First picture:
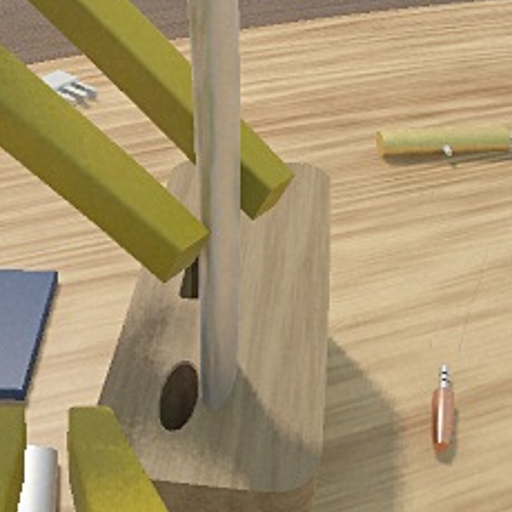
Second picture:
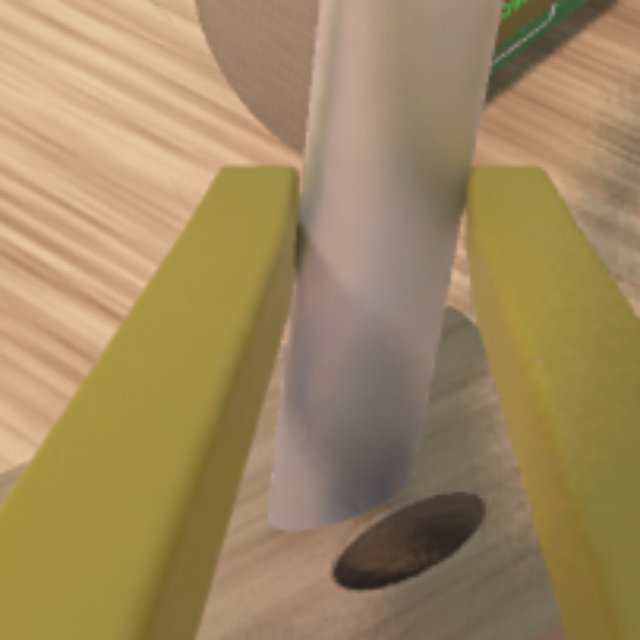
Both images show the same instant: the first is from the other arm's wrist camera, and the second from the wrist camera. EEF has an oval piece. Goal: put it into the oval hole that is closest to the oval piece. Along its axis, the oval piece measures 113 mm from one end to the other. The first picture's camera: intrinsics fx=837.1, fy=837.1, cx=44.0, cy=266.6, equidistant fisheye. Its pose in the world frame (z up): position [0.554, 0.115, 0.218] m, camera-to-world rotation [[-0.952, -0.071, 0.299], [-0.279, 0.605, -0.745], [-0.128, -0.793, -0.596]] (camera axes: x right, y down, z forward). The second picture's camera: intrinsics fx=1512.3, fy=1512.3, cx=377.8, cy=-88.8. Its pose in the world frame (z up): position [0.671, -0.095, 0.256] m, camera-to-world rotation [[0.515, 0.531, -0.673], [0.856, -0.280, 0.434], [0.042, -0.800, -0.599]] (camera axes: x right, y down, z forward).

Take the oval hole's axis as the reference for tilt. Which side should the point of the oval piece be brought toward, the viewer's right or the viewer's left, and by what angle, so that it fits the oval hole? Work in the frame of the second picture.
The viewer's right, 3°
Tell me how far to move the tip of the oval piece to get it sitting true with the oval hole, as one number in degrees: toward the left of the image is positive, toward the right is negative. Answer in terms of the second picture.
-3°
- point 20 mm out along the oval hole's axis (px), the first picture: x=177, y=334
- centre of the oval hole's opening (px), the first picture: x=179, y=394
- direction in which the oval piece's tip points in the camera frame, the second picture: [-0.10, 0.82, 0.56]
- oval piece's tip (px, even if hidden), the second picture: x=342, y=493
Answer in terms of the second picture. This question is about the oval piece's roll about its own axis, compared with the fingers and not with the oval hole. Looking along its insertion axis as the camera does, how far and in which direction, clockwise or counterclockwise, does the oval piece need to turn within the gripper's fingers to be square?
It needs to turn 29° clockwise in the fingers.
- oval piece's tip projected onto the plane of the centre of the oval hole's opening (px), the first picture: x=219, y=382
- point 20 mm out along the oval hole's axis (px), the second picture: x=420, y=450
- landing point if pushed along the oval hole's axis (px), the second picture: x=342, y=500
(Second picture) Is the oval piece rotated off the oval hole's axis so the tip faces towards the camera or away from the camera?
towards
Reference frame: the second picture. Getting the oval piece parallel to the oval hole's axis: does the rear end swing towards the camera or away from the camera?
towards
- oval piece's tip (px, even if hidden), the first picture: x=219, y=377
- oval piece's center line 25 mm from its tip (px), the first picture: x=219, y=306
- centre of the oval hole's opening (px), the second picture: x=412, y=537
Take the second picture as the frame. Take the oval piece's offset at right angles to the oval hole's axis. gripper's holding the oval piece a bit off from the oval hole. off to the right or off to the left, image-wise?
to the left
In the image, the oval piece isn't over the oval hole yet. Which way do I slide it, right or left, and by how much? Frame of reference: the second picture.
Right, 9.8 mm
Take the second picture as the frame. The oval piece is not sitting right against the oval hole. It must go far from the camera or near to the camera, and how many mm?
Near to the camera, by 4.5 mm.
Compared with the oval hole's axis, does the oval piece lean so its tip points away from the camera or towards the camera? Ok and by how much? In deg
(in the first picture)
4° away
